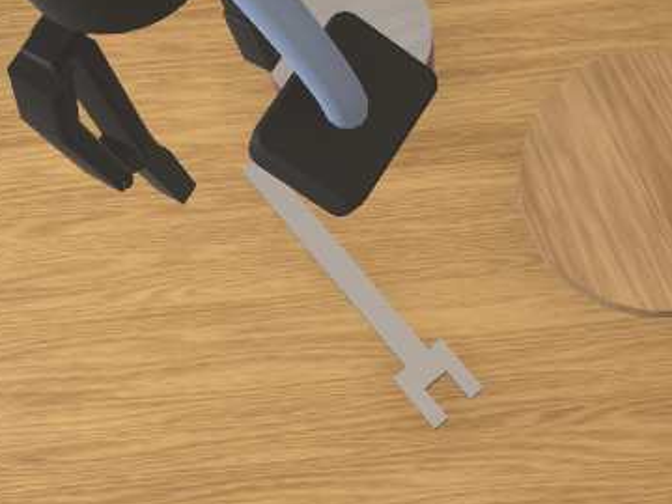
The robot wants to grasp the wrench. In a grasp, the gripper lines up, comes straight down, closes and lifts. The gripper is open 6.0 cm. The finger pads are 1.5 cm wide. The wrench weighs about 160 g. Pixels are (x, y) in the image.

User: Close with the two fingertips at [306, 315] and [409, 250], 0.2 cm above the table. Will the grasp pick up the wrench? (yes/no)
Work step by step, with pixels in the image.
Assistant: Way in: clear.
The fingers overlap it by 0.6 cm from their tips.
Width at the pads: 1.4 cm
Once gripped, the pads press on it head-on.
Weight: about 160 g
Center of mass: [362, 293], 0.7 cm horizontally from the middle of where it's gripped
The pads can hold that.
Answer: yes
